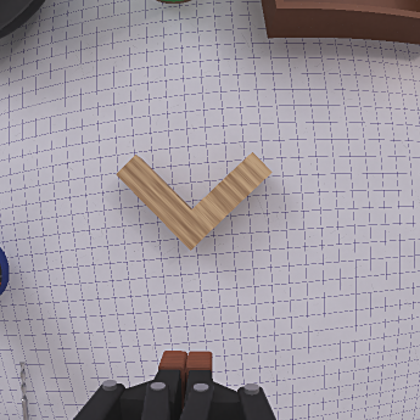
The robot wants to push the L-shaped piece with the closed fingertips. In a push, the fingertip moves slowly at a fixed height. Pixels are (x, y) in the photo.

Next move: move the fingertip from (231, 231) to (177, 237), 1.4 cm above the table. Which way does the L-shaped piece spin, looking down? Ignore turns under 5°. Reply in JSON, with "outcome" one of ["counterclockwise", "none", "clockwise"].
{"outcome": "clockwise"}
